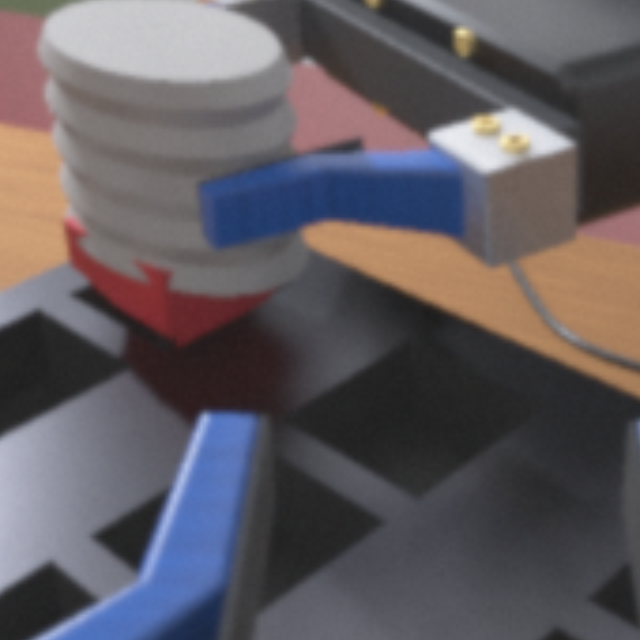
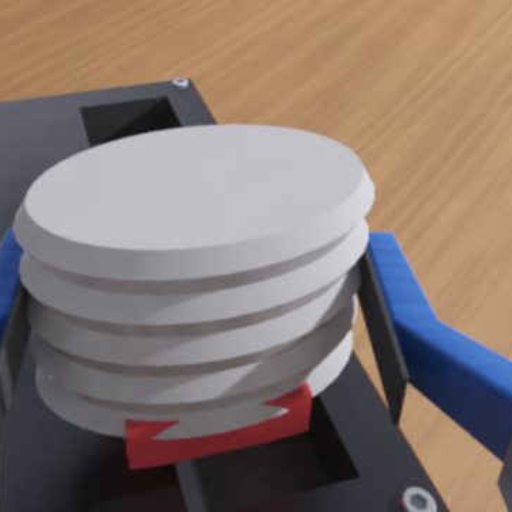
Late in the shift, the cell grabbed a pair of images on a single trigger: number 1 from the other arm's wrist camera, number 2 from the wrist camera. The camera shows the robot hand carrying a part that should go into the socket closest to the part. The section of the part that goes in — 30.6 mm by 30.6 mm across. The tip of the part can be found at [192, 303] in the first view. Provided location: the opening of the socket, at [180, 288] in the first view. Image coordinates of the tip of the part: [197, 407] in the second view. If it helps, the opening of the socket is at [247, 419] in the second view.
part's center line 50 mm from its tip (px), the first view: [160, 52]
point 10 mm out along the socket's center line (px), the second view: [249, 383]
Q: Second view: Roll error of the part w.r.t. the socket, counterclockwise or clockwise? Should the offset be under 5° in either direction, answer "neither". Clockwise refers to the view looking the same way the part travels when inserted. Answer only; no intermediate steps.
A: neither
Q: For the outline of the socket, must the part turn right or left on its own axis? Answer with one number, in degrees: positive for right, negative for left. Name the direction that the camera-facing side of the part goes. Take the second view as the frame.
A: 1
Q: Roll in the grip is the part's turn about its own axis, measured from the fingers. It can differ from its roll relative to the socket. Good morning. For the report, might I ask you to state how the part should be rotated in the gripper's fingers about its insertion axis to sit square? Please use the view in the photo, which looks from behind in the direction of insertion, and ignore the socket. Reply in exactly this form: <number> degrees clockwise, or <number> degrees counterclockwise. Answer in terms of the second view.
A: 15 degrees clockwise
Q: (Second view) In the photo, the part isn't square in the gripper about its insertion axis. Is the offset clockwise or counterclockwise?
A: Counterclockwise
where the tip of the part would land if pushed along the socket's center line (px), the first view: [193, 311]
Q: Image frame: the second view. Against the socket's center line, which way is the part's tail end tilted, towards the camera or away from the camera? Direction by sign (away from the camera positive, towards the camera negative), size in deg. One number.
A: 0
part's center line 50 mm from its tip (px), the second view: [198, 195]
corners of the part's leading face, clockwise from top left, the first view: [118, 306], [202, 266], [266, 300], [181, 344]
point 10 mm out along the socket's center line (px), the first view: [174, 242]
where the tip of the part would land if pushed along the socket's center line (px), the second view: [197, 413]
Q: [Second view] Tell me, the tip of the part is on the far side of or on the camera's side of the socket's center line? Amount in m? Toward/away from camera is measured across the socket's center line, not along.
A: far side, 0.0005 m
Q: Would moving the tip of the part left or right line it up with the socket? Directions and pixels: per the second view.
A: right
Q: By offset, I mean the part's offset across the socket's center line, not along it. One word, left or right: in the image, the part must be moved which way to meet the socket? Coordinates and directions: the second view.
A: right
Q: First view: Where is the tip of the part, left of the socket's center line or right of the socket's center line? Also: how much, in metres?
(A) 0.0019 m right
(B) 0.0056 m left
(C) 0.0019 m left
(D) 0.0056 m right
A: A
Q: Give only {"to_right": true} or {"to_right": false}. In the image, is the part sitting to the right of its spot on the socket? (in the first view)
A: {"to_right": true}
